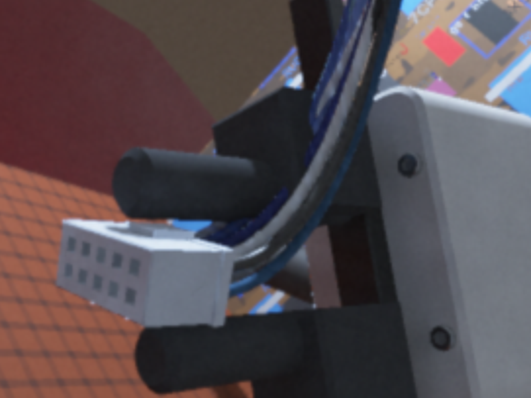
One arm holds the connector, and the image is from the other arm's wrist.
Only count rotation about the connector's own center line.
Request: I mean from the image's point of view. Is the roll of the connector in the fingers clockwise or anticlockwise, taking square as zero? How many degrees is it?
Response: Clockwise, 24°
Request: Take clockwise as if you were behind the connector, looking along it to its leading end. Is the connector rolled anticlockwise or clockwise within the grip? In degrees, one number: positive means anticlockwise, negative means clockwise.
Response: 24
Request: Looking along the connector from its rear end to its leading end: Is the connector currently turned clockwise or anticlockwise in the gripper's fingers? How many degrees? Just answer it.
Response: Anticlockwise, 24°
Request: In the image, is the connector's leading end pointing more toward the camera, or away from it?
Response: Toward
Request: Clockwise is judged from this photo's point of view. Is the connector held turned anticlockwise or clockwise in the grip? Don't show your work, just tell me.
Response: Clockwise
